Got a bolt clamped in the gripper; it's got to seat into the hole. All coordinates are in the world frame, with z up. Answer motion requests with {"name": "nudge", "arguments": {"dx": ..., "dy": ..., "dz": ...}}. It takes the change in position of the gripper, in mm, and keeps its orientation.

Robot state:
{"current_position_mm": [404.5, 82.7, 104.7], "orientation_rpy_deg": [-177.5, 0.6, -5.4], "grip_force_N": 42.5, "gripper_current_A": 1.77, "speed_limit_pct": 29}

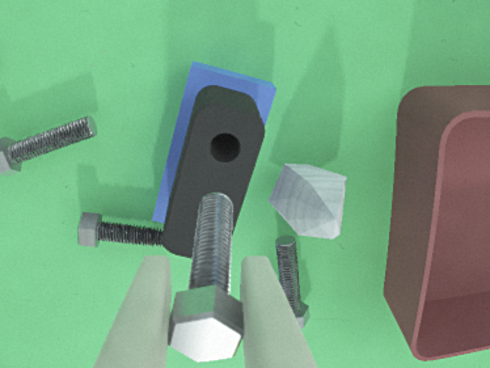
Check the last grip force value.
42.5 N
